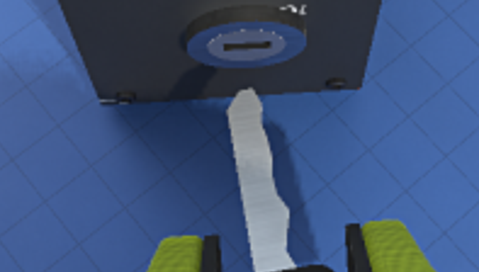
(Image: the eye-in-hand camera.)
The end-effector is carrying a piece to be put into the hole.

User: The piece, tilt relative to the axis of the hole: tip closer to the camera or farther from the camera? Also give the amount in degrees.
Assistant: 1° closer
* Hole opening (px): (246, 45)
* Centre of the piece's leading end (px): (246, 91)
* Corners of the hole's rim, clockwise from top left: (222, 44), (270, 41), (270, 47), (223, 50)
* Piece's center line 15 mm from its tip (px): (261, 176)
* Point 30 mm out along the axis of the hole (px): (257, 216)
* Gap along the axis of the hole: 8.6 mm
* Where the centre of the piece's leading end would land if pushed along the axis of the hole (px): (243, 45)
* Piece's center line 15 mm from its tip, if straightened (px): (251, 177)
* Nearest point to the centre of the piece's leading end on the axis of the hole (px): (249, 92)
